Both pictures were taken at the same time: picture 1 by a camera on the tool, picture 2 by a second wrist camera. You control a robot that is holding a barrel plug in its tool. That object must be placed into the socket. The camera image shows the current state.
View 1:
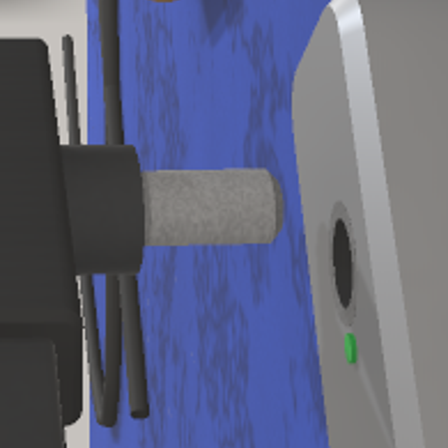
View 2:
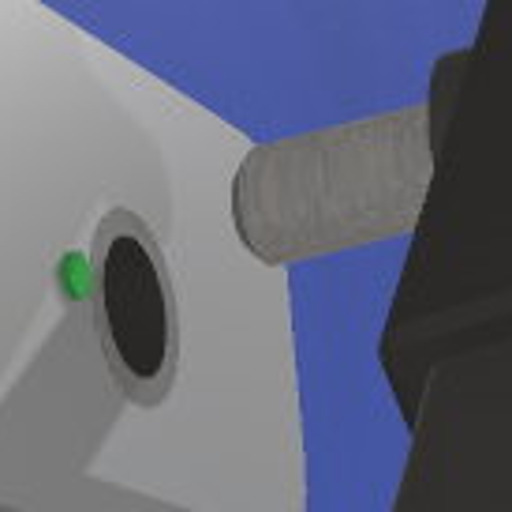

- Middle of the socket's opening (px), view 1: (342, 263)
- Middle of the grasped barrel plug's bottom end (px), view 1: (277, 205)
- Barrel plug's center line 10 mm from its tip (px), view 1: (147, 208)
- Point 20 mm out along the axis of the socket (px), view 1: (63, 264)
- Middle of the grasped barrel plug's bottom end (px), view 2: (249, 210)
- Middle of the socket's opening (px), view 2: (135, 306)
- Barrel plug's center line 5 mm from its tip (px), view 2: (348, 185)
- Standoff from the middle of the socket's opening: 3.3 mm
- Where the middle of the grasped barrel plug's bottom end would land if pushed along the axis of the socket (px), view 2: (183, 230)
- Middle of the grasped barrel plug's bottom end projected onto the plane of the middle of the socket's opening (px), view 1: (321, 205)
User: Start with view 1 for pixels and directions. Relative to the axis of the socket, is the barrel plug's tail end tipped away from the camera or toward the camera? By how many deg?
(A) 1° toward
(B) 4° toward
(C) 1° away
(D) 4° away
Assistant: B
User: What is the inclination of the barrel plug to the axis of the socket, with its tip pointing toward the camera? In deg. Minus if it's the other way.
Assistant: -4
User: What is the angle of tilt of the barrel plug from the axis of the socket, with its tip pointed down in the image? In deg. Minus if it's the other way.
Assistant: -1
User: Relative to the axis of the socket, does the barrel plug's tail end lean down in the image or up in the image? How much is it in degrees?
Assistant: Down, 1°
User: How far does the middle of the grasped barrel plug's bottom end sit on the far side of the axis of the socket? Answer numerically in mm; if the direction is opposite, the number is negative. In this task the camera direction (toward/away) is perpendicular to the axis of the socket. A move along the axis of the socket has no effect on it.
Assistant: 6.2
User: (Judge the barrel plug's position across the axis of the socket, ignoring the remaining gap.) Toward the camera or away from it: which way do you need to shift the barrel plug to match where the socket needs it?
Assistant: Toward
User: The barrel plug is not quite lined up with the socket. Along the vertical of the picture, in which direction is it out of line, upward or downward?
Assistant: Upward
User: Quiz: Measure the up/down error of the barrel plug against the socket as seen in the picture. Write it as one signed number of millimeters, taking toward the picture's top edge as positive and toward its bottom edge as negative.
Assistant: +4.1 mm
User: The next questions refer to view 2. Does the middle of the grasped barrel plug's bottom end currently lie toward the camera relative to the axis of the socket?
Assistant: No
